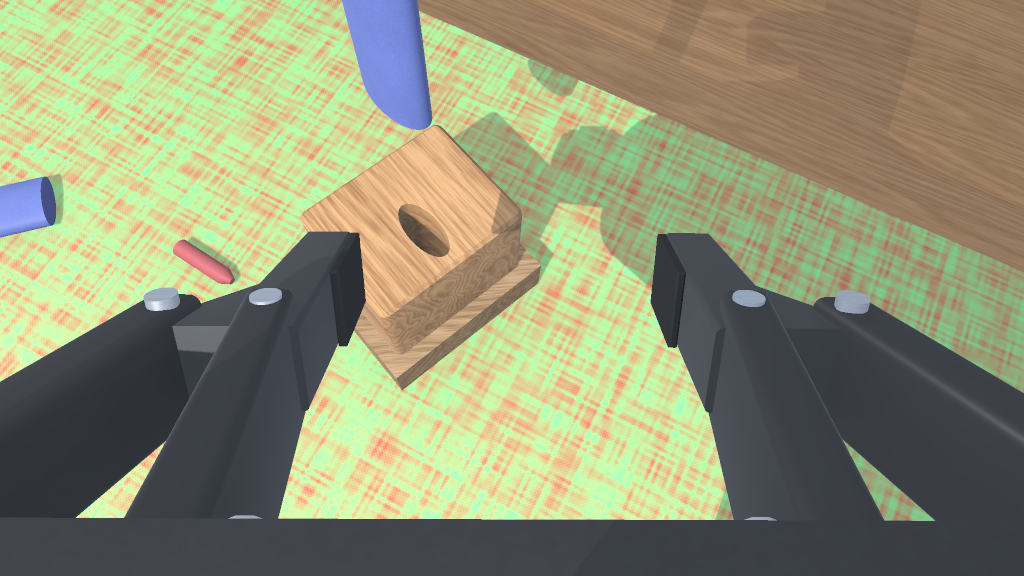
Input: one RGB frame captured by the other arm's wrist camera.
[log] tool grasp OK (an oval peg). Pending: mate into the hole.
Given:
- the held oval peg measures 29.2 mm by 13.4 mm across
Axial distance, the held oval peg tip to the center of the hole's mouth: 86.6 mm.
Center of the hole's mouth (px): (423, 230)
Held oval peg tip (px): (396, 95)
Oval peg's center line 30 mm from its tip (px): (382, 20)
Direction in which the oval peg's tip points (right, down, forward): [-0.03, 0.38, 0.92]
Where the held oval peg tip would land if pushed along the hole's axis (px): (423, 230)

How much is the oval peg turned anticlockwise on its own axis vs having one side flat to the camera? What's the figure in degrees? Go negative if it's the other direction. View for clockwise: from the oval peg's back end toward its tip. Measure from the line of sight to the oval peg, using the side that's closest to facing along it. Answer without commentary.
+28

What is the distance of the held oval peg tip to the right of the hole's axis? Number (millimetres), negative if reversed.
-0.1

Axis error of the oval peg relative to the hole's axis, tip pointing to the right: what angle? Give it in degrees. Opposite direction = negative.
0
